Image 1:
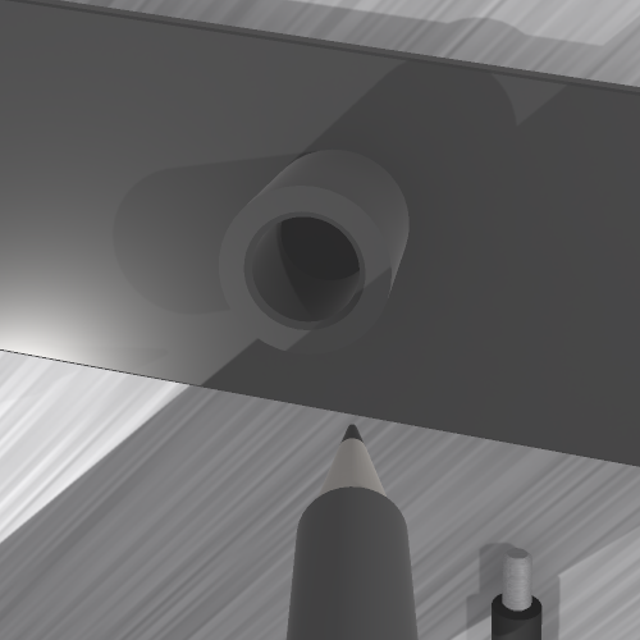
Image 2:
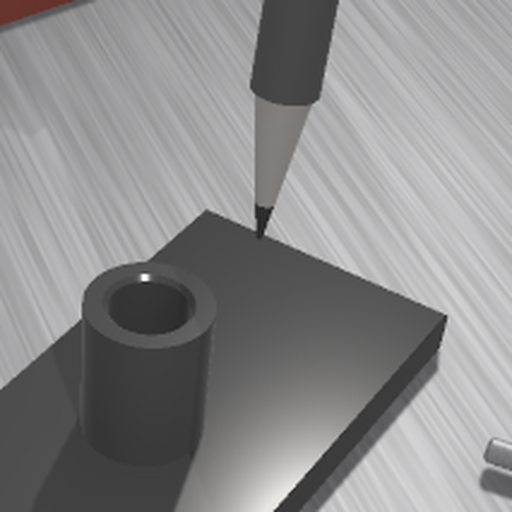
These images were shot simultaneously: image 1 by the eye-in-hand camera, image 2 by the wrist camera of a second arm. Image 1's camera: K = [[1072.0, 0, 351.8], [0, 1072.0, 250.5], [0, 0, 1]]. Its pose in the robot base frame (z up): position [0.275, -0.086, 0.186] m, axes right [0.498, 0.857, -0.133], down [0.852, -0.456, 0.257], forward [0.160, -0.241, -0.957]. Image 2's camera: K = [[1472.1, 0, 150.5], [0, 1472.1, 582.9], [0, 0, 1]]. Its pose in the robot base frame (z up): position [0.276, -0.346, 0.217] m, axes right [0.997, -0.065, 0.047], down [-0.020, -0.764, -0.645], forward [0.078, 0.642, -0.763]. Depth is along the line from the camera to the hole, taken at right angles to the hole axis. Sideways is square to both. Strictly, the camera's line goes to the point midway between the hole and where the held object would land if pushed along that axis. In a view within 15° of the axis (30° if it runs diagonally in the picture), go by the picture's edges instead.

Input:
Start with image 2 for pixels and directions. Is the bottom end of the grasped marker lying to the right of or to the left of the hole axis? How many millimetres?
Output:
19 mm right
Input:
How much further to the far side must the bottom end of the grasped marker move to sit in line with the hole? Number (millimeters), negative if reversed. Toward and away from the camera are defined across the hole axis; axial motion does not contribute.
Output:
-2
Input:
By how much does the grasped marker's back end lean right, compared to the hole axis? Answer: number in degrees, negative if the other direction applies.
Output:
3
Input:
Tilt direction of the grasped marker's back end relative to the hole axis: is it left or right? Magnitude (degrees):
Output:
3° right
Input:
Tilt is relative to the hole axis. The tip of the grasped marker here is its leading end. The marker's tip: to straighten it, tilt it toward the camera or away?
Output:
Away, by 7°.
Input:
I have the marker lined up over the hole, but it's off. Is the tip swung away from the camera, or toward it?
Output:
Toward the camera.
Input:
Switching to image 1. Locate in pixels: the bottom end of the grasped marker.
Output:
(352, 428)
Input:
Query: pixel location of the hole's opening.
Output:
(304, 271)
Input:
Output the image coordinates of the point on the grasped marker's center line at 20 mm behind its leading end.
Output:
(352, 502)
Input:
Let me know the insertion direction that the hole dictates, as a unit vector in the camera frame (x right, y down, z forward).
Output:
[0.13, -0.26, 0.96]
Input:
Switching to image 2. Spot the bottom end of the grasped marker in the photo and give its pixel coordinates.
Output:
(259, 237)
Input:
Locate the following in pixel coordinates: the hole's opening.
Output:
(149, 304)
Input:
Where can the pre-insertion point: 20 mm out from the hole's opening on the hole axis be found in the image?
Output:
(154, 214)
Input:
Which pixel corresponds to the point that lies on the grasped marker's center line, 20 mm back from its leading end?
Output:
(277, 133)
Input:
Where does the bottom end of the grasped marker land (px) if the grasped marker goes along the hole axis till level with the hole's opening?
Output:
(250, 305)
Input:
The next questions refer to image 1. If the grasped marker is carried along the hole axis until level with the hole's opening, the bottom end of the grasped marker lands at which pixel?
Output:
(366, 384)
